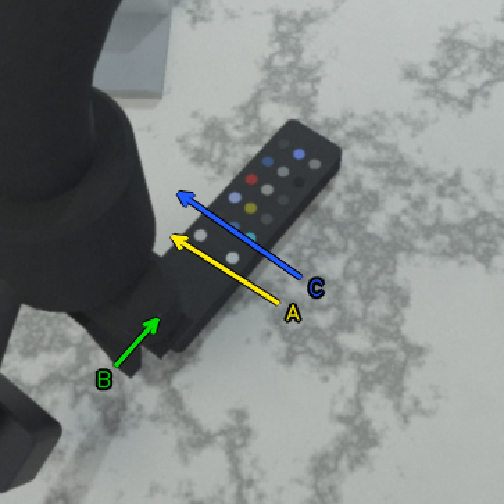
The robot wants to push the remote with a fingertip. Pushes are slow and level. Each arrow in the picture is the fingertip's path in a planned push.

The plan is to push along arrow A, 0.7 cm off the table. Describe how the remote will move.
It slides, and turns clockwise by about 35° (seen from above).
